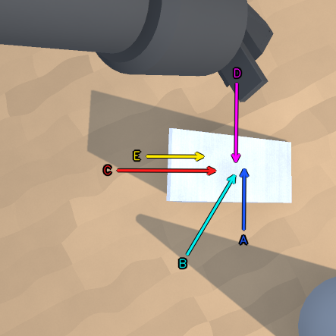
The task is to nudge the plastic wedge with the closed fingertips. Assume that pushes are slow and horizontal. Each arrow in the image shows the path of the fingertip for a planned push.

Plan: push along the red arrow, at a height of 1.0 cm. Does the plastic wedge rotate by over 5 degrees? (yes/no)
no
